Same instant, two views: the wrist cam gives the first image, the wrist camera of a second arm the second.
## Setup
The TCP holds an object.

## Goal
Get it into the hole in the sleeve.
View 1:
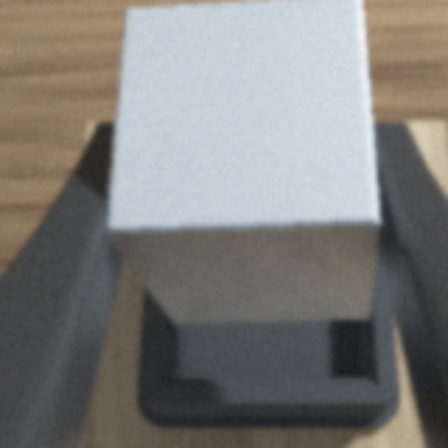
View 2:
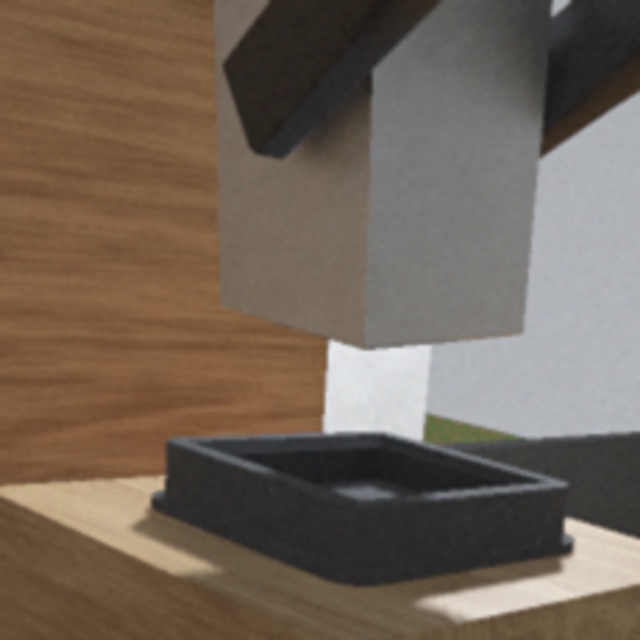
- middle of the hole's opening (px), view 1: (268, 280)
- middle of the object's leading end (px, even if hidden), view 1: (270, 228)
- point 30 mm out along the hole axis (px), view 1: (271, 221)
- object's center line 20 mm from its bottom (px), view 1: (259, 186)
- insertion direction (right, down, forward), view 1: [0.00, 0.53, 0.85]
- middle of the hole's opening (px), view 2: (372, 462)
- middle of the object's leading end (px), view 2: (374, 322)
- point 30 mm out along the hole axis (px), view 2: (388, 265)
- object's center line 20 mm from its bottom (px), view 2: (379, 183)
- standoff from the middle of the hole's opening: 21 mm
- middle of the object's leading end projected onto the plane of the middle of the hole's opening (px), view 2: (363, 459)
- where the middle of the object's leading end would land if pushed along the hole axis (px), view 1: (268, 269)
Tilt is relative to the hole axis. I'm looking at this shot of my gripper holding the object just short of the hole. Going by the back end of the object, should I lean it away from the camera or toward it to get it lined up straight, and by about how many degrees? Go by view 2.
Away from the camera, 6°
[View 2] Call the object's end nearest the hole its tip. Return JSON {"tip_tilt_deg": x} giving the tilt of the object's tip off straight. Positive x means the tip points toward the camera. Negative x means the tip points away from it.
{"tip_tilt_deg": -6}
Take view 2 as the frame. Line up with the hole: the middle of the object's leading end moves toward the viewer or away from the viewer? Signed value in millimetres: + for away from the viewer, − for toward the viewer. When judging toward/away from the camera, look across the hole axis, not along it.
-2
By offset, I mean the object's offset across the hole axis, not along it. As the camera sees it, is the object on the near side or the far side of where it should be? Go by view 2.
the far side
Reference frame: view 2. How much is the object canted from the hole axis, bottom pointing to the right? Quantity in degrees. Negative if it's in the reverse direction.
2
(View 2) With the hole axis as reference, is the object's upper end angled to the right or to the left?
left
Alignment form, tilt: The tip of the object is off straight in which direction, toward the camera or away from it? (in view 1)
The tip is off straight by 3° away from the camera.
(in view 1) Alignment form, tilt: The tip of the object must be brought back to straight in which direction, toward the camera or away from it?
The tip must be brought back 3° toward the camera.
